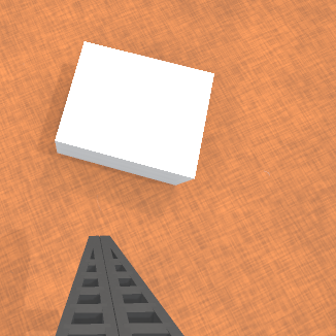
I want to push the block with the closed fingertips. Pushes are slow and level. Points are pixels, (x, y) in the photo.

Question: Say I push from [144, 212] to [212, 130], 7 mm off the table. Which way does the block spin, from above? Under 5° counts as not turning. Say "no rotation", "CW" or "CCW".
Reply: CCW

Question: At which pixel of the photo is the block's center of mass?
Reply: [131, 115]

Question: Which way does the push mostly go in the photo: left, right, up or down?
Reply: up
